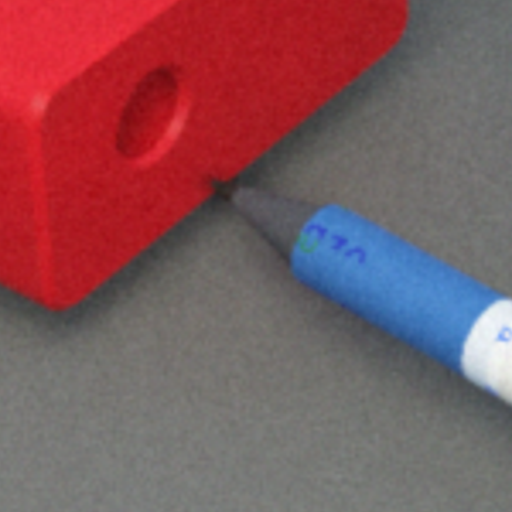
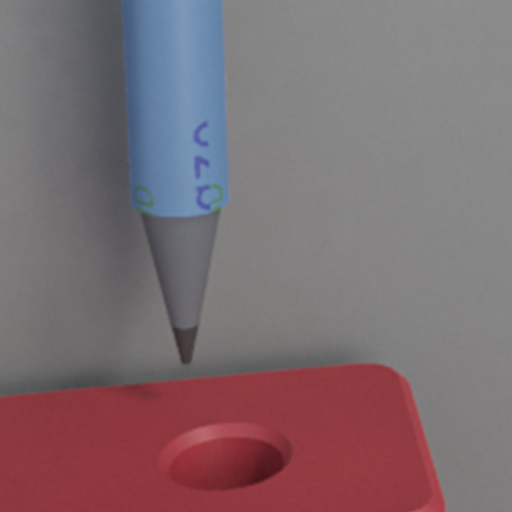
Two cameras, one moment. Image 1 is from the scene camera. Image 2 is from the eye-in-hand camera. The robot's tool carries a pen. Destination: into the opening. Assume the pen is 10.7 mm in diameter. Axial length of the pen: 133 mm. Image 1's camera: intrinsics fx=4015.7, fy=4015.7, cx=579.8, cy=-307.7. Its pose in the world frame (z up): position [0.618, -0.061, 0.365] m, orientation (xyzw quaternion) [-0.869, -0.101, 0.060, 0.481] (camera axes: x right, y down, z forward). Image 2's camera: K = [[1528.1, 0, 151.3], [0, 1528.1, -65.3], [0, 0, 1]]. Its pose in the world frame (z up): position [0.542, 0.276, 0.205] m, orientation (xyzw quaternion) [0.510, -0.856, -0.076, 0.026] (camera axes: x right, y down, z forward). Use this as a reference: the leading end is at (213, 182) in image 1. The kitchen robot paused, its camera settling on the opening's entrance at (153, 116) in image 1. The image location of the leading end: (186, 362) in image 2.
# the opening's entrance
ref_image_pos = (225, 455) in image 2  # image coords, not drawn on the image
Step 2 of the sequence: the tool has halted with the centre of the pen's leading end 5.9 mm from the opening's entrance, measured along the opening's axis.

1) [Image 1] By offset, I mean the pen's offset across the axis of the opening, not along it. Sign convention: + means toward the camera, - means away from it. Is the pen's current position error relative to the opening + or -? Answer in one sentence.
The error is -.
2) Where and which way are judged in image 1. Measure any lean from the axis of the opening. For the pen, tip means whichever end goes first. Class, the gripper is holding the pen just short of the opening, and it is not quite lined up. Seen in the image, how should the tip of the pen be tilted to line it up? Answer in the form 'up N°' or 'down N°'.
down 3°
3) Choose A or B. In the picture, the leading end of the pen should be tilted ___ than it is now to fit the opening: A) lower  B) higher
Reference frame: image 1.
A
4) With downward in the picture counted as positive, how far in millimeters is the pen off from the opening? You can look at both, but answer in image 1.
+4 mm
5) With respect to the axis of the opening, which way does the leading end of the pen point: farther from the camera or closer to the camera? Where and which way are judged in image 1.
Farther
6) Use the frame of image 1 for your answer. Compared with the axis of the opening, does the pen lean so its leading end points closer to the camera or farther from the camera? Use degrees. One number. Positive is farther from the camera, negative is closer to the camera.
2
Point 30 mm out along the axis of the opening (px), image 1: (343, 205)
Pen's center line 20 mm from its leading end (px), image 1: (330, 249)
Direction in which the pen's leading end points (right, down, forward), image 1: [-0.77, -0.34, 0.54]
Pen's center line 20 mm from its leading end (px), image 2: (179, 186)
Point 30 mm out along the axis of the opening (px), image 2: (194, 177)
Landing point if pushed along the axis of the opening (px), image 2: (192, 413)
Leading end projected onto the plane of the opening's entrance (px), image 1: (176, 165)
